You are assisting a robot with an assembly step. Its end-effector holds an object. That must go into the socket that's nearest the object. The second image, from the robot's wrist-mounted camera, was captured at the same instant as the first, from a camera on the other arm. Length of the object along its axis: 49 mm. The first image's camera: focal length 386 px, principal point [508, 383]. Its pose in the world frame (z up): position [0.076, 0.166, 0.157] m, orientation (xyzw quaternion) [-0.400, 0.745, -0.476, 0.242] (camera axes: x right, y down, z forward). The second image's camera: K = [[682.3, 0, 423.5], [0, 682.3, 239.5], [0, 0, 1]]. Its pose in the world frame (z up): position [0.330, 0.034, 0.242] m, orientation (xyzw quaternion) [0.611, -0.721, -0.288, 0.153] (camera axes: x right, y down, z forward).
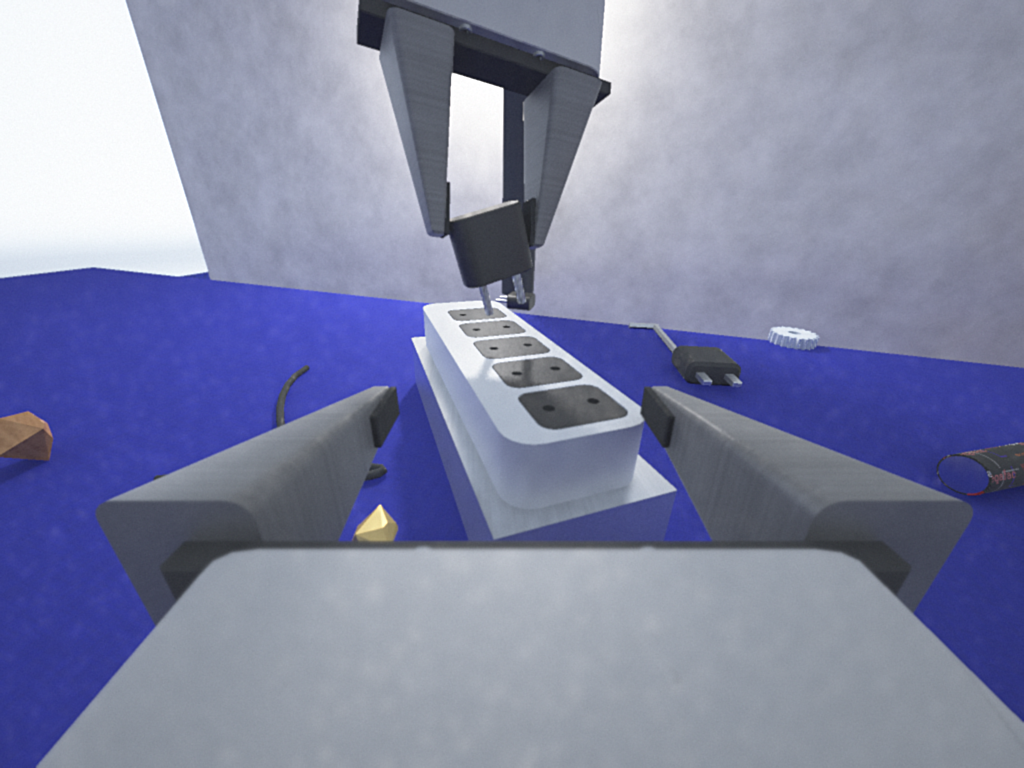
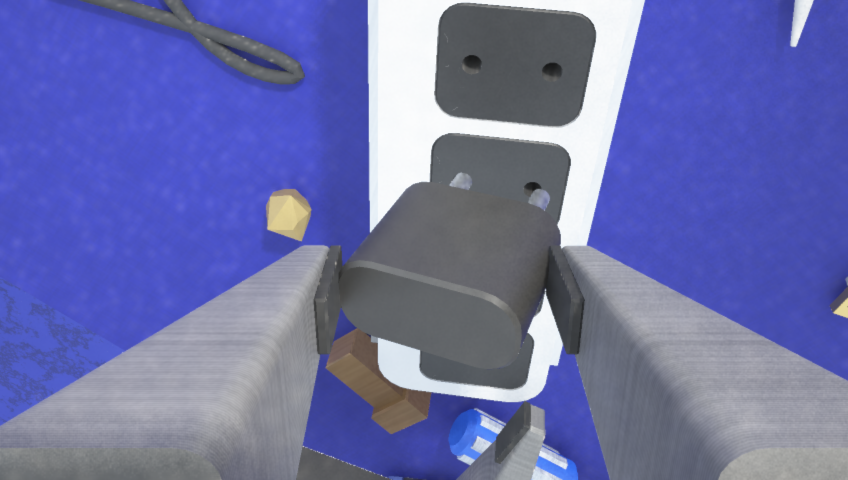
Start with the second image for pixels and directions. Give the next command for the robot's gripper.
Swing the object's rear end 15 deg right, pivoting on its tip. Turn it 2 deg clockwise, as seen from its rear end. Move the object 1.4 mm left and 10.8 mm away from the camera. Then guide it straight in.
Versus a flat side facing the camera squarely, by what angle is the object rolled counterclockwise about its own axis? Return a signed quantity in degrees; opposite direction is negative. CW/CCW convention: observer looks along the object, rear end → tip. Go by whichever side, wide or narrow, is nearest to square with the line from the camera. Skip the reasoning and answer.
+22
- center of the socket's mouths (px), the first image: [511, 346]
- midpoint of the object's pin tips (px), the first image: [506, 308]
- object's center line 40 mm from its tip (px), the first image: [487, 230]
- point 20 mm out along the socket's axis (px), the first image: [511, 309]
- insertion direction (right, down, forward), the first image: [-0.02, 0.90, 0.43]
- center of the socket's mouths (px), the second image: [496, 185]
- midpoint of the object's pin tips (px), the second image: [502, 187]
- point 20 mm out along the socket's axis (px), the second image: [492, 229]
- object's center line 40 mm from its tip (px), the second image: [441, 288]
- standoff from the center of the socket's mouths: 17.5 mm
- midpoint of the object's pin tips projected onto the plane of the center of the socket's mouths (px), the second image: [504, 150]
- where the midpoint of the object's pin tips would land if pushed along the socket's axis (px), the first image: [505, 339]
